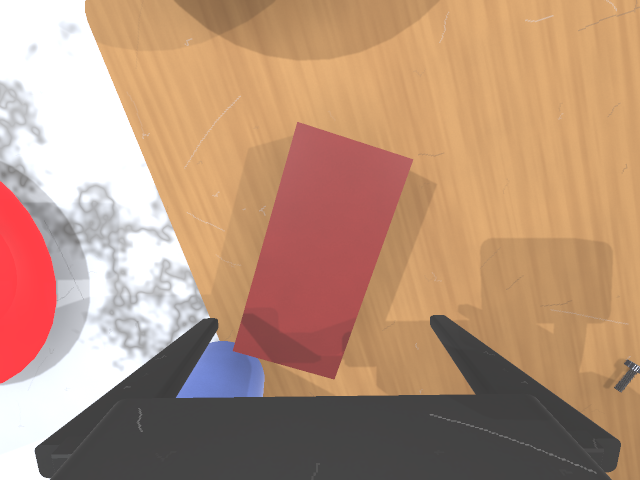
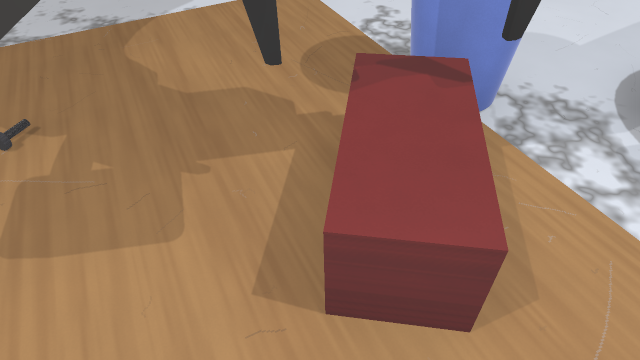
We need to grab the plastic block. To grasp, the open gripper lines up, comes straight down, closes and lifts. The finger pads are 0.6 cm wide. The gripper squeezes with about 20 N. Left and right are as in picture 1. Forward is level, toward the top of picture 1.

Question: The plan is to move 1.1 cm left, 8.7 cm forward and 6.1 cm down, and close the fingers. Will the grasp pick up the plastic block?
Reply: No
